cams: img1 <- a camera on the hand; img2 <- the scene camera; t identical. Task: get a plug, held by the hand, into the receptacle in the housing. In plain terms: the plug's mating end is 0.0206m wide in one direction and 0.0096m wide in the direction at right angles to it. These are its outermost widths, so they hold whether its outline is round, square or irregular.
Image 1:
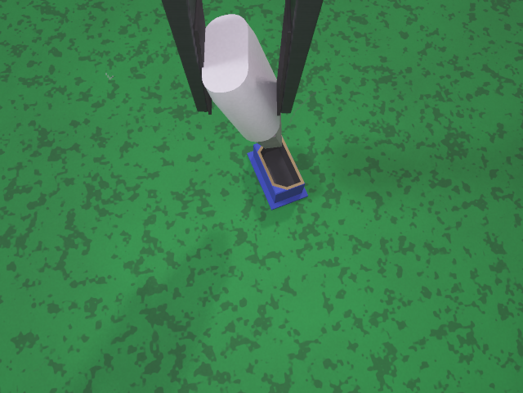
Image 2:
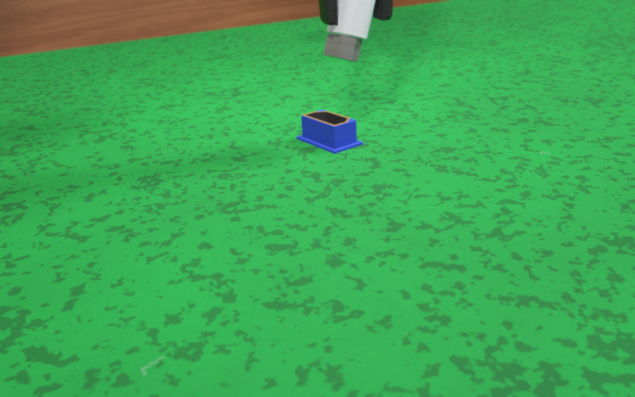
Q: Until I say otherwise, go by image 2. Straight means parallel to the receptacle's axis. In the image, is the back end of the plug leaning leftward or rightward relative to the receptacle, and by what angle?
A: Rightward, 15°
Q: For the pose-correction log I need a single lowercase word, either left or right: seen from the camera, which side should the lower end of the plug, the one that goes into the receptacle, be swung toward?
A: right
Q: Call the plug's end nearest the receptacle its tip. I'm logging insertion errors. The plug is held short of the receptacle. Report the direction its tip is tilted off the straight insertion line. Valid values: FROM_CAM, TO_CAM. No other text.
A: TO_CAM
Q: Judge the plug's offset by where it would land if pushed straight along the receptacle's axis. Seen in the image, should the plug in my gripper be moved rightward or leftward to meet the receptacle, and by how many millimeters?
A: Leftward, 6 mm
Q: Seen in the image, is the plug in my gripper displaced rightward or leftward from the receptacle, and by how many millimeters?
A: Rightward, 6 mm
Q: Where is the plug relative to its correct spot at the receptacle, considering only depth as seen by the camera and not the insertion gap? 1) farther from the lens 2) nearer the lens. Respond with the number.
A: 2
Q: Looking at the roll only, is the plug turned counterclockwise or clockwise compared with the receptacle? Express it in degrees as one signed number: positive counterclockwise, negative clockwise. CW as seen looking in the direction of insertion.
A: -22
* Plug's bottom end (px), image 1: [267, 119]
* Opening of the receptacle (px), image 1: [278, 163]
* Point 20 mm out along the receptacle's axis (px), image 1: [282, 138]
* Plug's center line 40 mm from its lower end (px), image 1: [225, 53]
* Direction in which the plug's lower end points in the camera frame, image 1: [0.27, 0.23, 0.93]
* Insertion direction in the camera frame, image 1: [-0.03, 0.35, 0.94]
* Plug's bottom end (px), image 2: [341, 58]
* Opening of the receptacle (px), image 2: [328, 117]
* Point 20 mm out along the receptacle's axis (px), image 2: [326, 72]
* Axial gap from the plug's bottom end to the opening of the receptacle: 26 mm
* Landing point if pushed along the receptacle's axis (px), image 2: [342, 118]
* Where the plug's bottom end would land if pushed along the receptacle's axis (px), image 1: [264, 154]
